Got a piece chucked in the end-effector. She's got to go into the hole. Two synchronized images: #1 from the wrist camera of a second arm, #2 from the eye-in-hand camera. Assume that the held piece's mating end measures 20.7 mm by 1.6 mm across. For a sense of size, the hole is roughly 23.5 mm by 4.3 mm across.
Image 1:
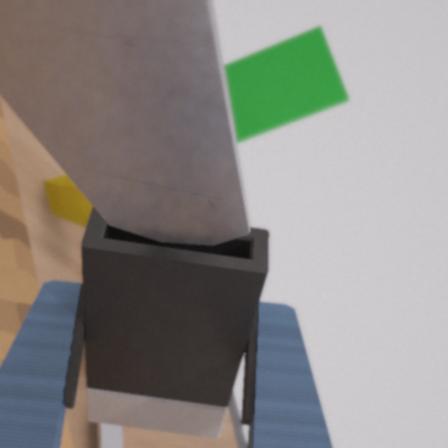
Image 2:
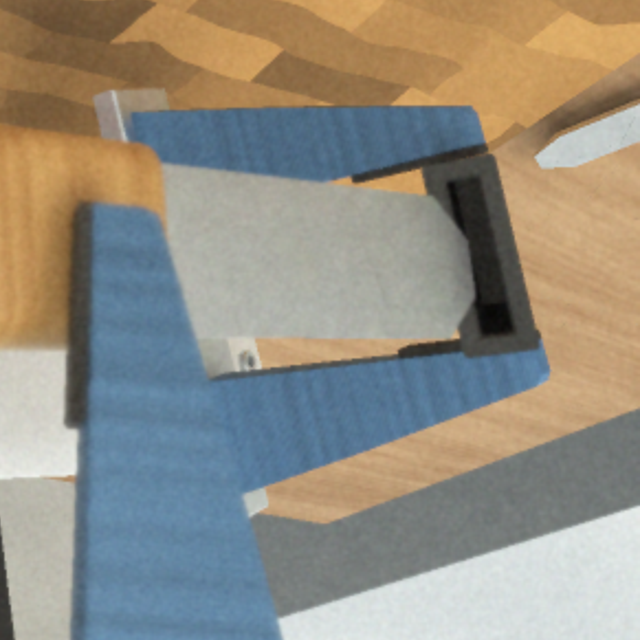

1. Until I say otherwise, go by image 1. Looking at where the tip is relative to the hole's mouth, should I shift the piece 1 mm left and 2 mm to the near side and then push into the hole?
No. That move goes the wrong way. Swing the piece's tail end 12 degrees right and 30 degrees to the far side, pivoting on its tip. Shift the piece 1 mm left and 2 mm to the far side. Then guide it straight in.
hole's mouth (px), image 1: (178, 237)
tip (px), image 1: (187, 241)
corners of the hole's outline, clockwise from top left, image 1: (108, 218), (251, 239), (250, 257), (102, 236)
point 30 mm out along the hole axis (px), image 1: (200, 62)
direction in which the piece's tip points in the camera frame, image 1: [0.15, 0.23, 0.96]
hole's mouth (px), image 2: (479, 256)
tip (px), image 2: (469, 268)
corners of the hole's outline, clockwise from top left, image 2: (445, 182), (477, 176), (513, 332), (481, 336)
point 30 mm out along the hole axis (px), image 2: (477, 275)
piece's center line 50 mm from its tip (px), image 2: (234, 253)
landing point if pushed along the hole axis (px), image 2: (469, 268)
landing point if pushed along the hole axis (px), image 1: (186, 246)
